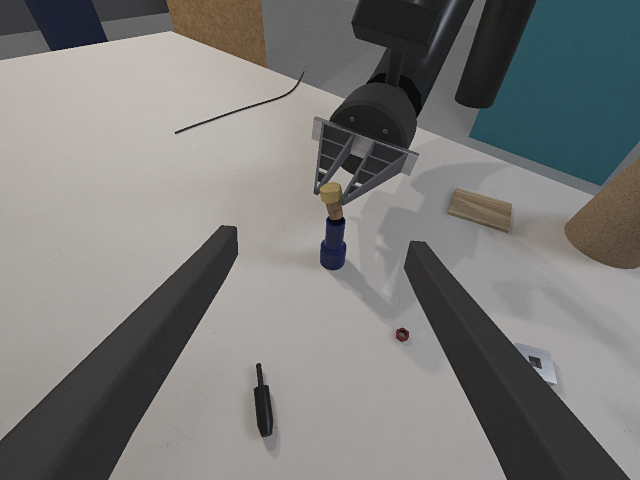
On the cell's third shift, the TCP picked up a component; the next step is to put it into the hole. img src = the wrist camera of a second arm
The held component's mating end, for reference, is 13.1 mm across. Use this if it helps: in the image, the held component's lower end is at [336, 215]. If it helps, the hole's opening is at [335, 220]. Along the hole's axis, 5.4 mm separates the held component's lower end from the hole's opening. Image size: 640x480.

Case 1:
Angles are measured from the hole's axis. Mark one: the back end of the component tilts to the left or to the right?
left

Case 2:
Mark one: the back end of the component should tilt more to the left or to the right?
right

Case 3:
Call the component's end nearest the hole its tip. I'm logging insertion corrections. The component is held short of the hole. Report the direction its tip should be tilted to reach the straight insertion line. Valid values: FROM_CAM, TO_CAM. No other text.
FROM_CAM

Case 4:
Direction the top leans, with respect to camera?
Away from the camera.

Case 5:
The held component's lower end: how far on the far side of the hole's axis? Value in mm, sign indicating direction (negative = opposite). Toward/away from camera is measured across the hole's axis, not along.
-0.3
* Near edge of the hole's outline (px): [335, 225]
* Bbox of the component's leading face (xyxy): [329, 211, 343, 220]
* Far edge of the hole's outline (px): [336, 215]
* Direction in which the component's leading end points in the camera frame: [0.22, 0.77, 0.60]
